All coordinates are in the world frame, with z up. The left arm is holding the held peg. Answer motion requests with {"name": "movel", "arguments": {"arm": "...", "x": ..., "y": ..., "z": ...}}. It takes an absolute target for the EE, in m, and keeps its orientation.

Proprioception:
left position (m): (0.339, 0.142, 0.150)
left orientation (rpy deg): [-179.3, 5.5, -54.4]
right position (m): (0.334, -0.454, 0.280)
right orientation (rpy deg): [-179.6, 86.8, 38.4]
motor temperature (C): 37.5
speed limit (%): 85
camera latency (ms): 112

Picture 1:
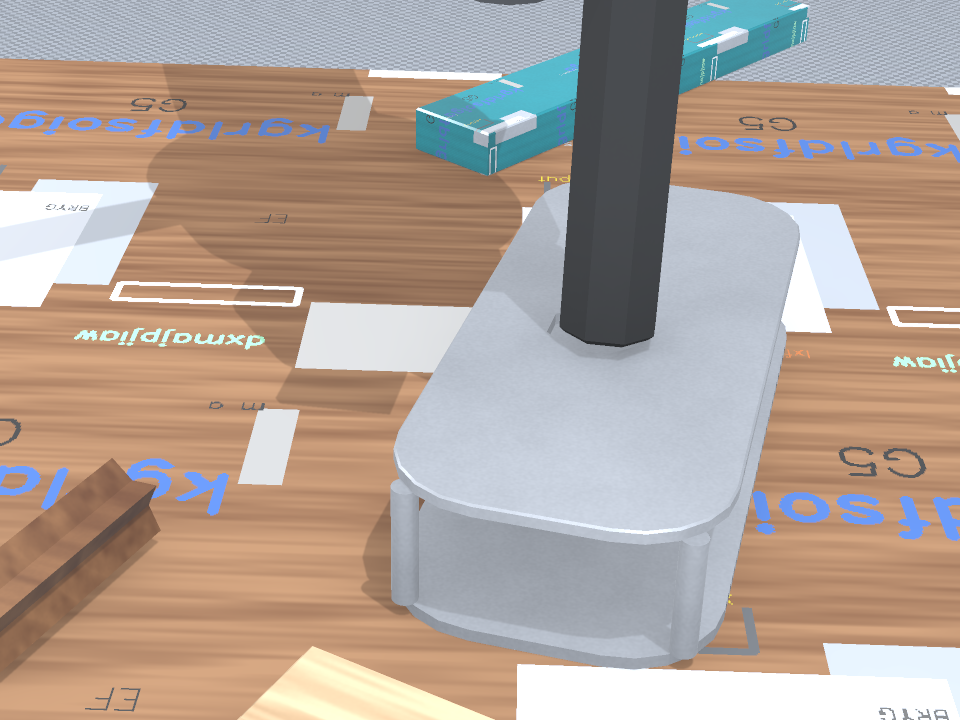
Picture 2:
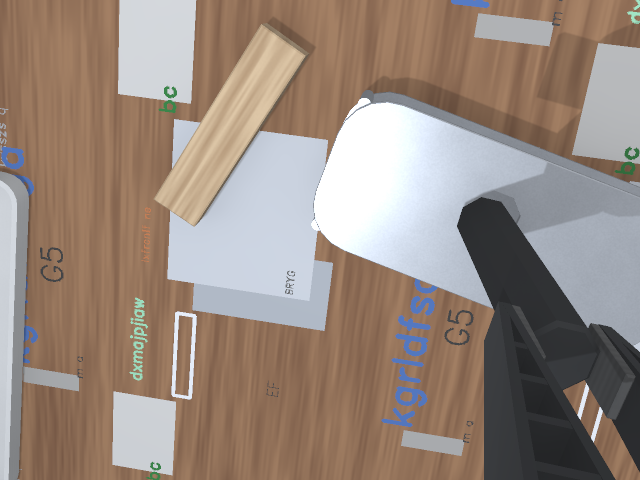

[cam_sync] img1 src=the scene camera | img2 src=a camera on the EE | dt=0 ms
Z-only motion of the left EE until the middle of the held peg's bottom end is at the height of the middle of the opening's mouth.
{"name": "movel", "arguments": {"arm": "left", "x": 0.339, "y": 0.142, "z": 0.148}}
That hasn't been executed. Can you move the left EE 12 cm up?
{"name": "movel", "arguments": {"arm": "left", "x": 0.339, "y": 0.142, "z": 0.270}}
